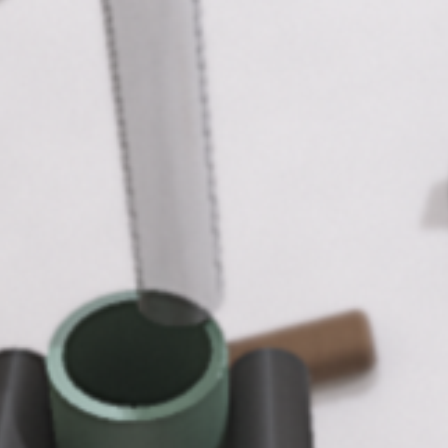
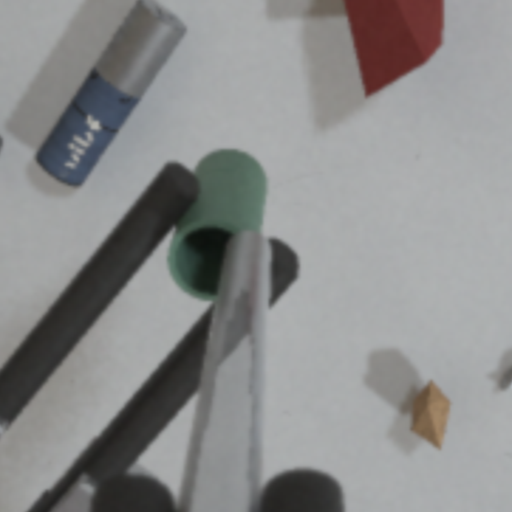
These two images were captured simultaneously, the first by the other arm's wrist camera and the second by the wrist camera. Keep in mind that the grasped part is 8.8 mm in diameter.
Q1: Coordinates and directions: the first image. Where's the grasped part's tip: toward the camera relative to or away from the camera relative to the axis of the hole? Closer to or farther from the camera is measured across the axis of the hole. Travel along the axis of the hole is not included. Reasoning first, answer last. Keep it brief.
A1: The first image: tip at (182, 299), hole at (137, 351)
The second image: tip at (248, 252), hole at (211, 261)
Let g be the gap along the axis, d the offset away from the first image's camera, and s the offset to the right in the first image
s ≈ 4.6 mm
In the first image it looks 4.8 mm out along the axis: 0.7 g + 0.72 d - 0.02 s = 4.8
In the second image it looks -3.3 mm out along the axis: 0.38 g - 0.86 d + 0.34 s = -3.3
Solving: g = 0.8 mm, d = 6.0 mm
=> away

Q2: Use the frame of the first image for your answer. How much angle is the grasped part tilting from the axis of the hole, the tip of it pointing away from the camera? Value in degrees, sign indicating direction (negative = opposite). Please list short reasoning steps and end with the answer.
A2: If it were straight, the grasped part would be seen about 46° from end-on
It's seen about 55° from end-on
Its back end leans 55 - 46 = 9° away from the camera, so its tip points toward the camera
=> -9

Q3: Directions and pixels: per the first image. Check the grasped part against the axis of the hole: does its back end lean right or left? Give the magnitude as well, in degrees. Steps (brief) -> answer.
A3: Tip at (182, 299)
20 mm back along its center line: (163, 122)
If it were straight, that would be at (177, 138)
The difference has a component of 12.7 px left
At about 10.98 px/mm, that's 12.7 / 10.98 = 1.2 mm
Its back end leans asin(1.2 / 20) = 3° that way, so its tip points right
=> 3° left

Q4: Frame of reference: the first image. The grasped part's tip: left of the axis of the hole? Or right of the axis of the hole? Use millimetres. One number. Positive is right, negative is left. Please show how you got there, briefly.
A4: Tip at (182, 299), hole at (137, 351)
Gap along the axis ≈ 0.8 mm
Pushed straight in, it lands at (182, 304)
Its miss has a component of 46.8 px right
Scale that way ≈ 10.18 px/mm
Offset = 46.8 / 10.18 = 4.6 mm
=> 4.6

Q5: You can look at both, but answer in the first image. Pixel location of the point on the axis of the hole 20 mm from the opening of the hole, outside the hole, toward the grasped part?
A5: (127, 189)

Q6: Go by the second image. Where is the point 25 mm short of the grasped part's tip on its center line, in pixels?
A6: (245, 283)

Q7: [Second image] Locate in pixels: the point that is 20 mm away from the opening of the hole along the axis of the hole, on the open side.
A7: (202, 302)

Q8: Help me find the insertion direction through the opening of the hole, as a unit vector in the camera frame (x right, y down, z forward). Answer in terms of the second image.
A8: [0.01, -0.43, 0.90]

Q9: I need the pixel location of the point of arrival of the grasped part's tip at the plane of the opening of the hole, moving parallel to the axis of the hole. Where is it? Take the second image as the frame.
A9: (248, 250)

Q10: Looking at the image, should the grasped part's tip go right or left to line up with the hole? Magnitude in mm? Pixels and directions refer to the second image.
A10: 6.6 mm left
